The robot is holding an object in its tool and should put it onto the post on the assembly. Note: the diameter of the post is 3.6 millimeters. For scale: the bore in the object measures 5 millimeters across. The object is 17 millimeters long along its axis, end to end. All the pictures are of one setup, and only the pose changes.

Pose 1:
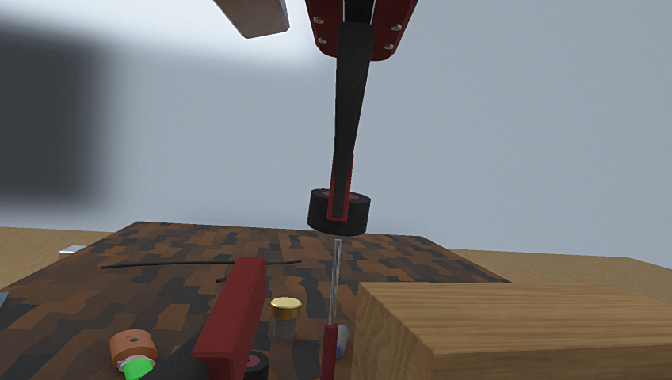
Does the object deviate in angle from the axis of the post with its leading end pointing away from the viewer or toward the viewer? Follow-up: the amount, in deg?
Away, 6.3°

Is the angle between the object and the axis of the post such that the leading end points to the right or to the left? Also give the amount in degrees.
Left, 3.6°

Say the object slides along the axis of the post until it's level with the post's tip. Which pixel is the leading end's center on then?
(335, 240)

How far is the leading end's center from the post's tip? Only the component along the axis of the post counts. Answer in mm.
7.2 mm

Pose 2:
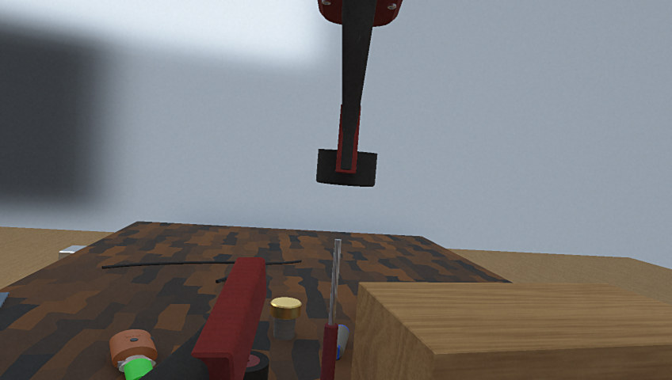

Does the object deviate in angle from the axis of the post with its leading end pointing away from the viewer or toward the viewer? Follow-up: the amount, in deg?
0.0°

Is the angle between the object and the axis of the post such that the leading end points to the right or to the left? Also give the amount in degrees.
0.0°

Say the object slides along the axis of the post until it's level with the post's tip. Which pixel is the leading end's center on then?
(340, 240)

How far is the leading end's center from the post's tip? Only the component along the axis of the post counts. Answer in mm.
30.0 mm
